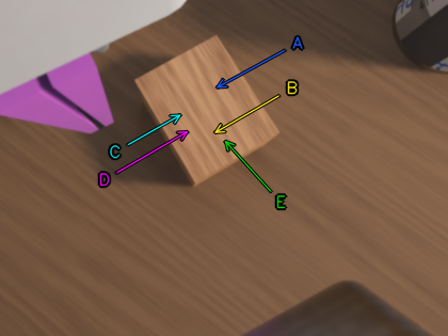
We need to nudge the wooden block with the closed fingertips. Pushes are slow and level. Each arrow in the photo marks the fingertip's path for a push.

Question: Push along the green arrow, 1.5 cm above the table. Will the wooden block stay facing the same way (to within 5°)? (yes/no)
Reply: yes
